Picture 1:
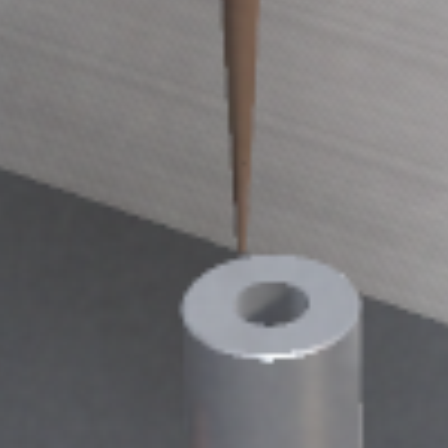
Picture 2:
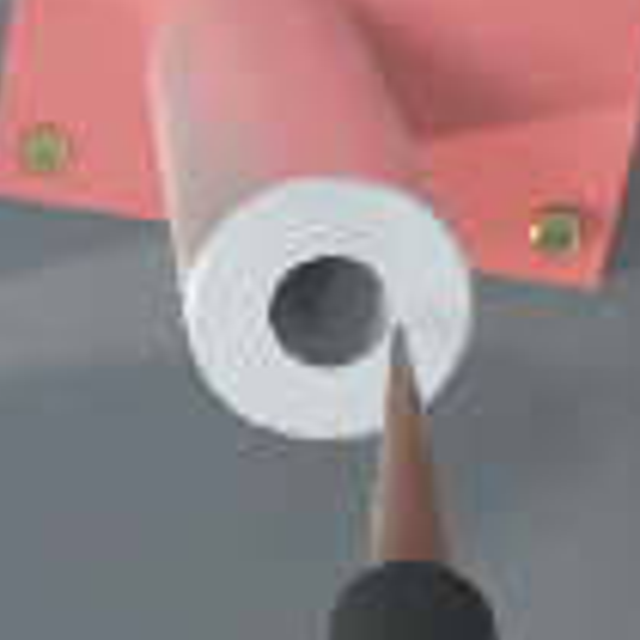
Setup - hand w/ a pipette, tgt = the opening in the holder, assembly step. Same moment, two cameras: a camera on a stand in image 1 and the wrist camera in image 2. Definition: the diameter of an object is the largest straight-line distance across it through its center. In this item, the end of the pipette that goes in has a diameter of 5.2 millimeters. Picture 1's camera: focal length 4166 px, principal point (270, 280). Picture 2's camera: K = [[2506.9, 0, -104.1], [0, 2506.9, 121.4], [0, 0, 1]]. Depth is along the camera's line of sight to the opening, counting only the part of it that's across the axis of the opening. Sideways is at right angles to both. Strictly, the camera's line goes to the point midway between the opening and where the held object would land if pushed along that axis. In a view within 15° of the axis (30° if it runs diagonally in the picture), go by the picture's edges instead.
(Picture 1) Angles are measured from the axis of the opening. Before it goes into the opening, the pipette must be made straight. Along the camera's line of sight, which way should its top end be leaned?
Away from the camera
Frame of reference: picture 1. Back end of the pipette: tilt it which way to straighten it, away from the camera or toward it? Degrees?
Away from the camera, 8°
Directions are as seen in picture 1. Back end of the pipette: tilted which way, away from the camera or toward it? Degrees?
Toward the camera, 8°
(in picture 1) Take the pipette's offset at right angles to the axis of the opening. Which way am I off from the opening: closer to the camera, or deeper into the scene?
Deeper into the scene.
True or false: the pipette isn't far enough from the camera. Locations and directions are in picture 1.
False
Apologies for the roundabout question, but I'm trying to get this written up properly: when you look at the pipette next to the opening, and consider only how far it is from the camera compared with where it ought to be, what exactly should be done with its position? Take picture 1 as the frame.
Move it closer to the camera
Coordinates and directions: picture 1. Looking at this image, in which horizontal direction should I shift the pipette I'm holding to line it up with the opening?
To the right.
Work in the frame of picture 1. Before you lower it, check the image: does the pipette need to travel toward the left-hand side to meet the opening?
No
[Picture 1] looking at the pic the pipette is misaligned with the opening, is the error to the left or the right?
to the left
